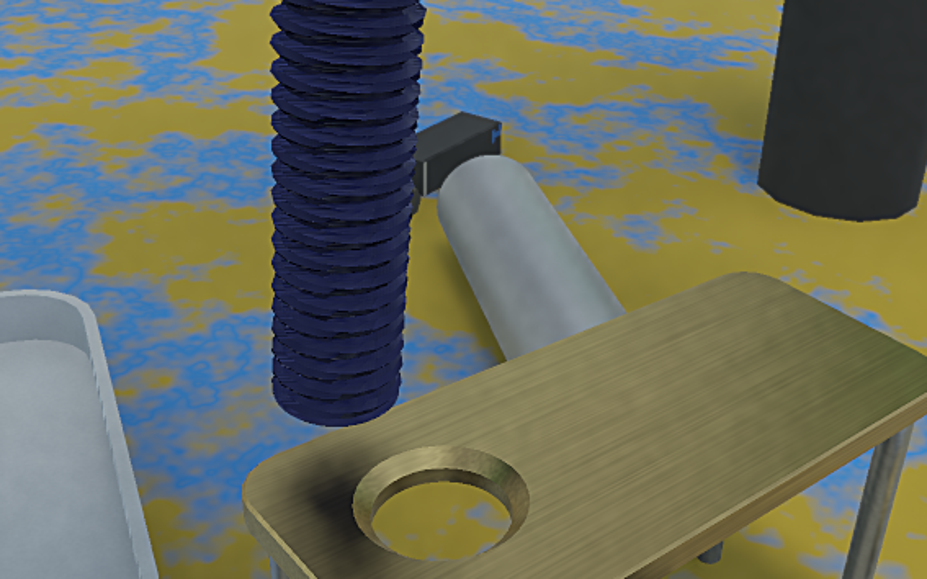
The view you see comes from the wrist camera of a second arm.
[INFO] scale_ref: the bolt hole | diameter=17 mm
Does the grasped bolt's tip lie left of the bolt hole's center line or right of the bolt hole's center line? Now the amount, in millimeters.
12.3 mm left
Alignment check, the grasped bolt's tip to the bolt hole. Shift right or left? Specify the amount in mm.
12.3 mm right
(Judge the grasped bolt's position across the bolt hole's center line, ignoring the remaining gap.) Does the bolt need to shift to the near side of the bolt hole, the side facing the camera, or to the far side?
near
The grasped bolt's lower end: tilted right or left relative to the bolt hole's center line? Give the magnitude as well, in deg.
4.0° left
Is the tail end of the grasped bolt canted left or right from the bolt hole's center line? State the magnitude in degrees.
4.0° right
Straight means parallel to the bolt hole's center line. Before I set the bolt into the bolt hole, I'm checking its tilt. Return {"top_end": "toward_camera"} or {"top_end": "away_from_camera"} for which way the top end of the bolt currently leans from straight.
{"top_end": "toward_camera"}
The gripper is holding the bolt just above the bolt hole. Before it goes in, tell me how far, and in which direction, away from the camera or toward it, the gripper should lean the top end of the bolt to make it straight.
1.6 degrees, away from the camera
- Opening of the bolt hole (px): (442, 499)
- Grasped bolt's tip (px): (336, 391)
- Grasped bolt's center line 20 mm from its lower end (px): (341, 251)
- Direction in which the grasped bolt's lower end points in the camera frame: [-0.14, 0.85, 0.51]
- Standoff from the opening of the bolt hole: 7.1 mm
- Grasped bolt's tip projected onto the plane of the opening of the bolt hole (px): (339, 437)
